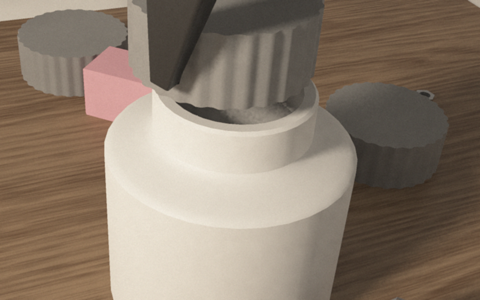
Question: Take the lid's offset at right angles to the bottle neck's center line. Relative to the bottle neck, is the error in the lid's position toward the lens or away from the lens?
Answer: Away from the lens

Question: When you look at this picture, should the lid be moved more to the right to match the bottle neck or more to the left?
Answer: right

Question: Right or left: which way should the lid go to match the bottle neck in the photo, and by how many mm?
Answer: Right, 4.9 mm

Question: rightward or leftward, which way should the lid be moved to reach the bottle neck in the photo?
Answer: rightward
